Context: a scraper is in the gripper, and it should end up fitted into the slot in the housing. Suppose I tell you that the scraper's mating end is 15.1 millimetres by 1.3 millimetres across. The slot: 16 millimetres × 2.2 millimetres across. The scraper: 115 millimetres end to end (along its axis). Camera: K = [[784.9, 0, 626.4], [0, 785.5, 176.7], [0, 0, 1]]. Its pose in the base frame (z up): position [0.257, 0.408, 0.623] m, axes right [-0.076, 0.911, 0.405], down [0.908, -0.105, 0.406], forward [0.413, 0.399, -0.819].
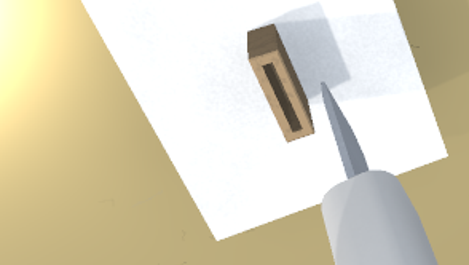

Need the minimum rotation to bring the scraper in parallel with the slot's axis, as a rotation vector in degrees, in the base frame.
[3, -12, 0]
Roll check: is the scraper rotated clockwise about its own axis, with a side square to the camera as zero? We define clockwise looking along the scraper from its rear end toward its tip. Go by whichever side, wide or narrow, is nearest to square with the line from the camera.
No
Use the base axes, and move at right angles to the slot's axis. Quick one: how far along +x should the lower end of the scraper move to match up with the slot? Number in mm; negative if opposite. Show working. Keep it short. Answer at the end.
Move right ≈ -9.9 mm, along [-0.11, 0.99, 0.00]
Move farther from the camera ≈ 2.3 mm, along [0.99, 0.11, 0.00]
x: -9.9 × -0.11 + 2.3 × 0.99 = 3.4 mm
So: +3.4
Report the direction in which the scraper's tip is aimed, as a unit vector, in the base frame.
[-0.21, -0.05, -0.98]
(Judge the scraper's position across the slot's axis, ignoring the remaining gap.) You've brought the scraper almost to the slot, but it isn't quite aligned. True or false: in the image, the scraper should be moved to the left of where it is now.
True
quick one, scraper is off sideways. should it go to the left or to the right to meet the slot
to the left
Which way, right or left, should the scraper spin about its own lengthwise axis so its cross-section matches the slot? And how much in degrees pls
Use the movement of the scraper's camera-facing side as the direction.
Right, 6°
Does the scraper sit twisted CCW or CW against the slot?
It sits twisted 6° CCW.
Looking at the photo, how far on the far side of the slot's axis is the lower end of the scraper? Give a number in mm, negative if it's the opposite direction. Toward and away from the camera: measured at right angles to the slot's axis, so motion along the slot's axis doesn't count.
-2.3
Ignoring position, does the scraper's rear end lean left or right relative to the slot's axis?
Right
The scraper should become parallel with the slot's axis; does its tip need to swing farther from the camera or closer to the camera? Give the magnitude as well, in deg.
Farther, 12°
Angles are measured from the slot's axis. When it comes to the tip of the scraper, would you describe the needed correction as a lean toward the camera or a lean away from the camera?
Away
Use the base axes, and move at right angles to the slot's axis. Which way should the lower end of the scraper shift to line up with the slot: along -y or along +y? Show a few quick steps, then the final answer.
Move right ≈ -9.9 mm, along [-0.11, 0.99, 0.00]
Move farther from the camera ≈ 2.3 mm, along [0.99, 0.11, 0.00]
y: -9.9 × 0.99 + 2.3 × 0.11 = -9.5 mm
So: -y
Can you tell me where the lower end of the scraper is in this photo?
x=337, y=106
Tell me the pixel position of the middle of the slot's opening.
x=282, y=98
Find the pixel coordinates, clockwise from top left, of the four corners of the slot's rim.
x=261, y=65, x=272, y=62, x=302, y=129, x=292, y=132
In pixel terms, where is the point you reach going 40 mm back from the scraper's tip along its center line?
x=378, y=233
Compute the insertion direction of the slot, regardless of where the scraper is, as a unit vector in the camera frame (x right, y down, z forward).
[-0.40, -0.41, 0.82]
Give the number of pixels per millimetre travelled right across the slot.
5.1
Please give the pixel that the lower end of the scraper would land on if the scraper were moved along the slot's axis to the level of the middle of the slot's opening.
x=329, y=80
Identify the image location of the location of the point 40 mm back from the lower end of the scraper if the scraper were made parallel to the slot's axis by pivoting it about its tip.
x=363, y=191
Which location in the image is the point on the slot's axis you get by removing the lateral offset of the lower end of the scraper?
x=286, y=126
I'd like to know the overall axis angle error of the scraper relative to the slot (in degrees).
12°
